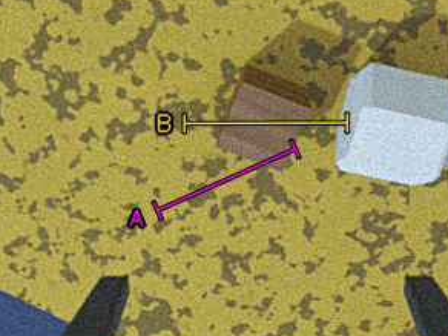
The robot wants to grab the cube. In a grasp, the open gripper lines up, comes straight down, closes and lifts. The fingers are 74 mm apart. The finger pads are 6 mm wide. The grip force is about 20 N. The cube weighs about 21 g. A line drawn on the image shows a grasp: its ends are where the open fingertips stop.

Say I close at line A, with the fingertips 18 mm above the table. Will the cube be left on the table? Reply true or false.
true
